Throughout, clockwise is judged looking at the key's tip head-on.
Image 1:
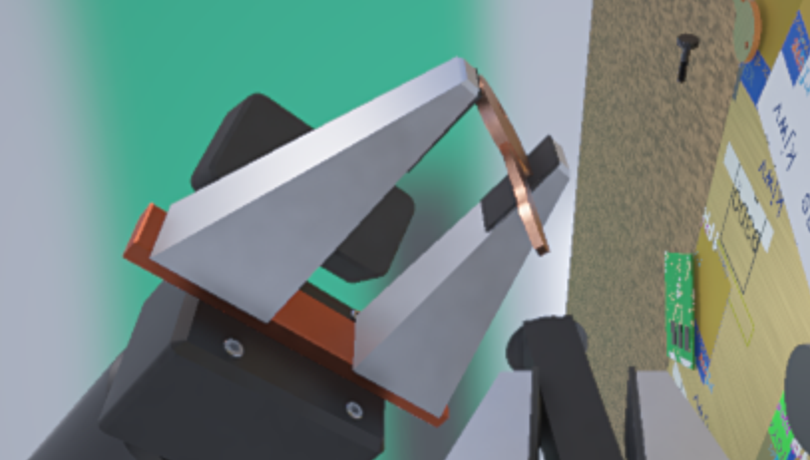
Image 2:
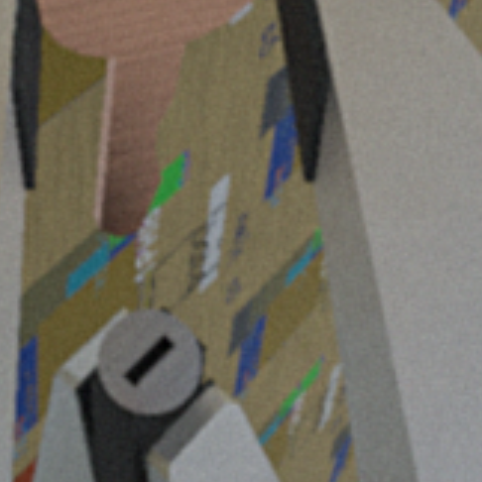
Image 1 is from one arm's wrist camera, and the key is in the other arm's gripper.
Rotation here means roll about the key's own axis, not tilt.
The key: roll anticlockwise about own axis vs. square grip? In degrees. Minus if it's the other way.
-18
